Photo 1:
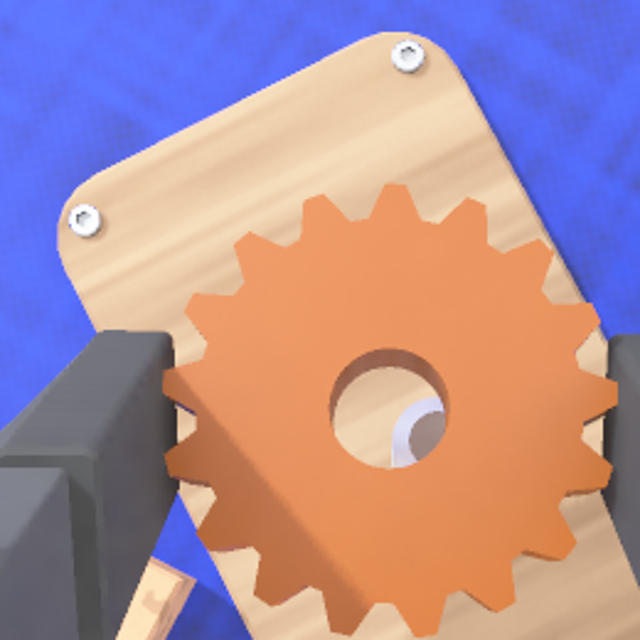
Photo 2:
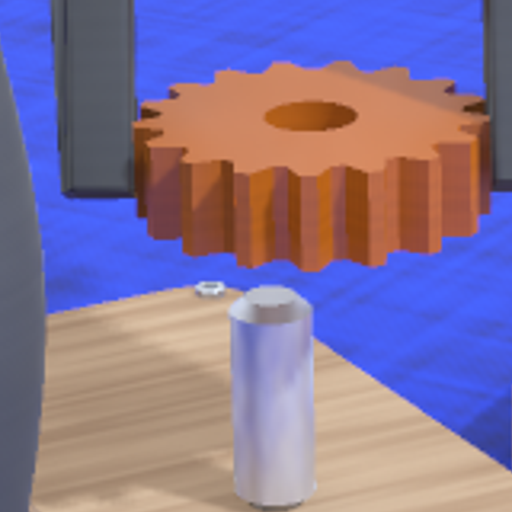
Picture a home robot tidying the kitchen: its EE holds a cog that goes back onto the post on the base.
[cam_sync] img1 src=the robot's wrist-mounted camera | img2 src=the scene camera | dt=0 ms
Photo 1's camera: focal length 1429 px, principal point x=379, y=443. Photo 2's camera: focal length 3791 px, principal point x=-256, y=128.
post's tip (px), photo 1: x=438, y=440
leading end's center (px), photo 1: x=389, y=422
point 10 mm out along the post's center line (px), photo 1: x=441, y=431
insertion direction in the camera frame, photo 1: [0.01, 0.10, 1.00]
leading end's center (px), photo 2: x=312, y=207
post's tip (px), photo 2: x=270, y=295
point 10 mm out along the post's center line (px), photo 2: x=268, y=221
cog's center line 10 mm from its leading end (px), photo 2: x=310, y=131
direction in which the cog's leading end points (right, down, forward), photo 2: [0.07, 0.94, 0.32]
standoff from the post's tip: 11.9 mm
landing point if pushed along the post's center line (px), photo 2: x=314, y=296
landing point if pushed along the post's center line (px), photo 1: x=389, y=434
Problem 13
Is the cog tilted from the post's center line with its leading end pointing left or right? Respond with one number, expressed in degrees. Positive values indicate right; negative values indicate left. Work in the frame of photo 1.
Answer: 0
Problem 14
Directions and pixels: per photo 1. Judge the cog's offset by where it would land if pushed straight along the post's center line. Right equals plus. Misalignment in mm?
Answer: -5.5 mm
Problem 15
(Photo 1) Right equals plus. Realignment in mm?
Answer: 5.5 mm
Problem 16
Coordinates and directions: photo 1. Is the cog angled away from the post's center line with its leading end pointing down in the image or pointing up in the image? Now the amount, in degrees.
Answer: 0°
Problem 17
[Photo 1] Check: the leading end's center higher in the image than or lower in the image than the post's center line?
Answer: higher
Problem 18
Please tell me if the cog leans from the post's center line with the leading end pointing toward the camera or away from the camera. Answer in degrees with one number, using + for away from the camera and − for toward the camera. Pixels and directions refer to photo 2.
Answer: 0
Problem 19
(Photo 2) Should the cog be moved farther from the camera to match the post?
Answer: Yes
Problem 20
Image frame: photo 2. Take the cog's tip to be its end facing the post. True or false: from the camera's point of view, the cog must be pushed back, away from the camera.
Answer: True
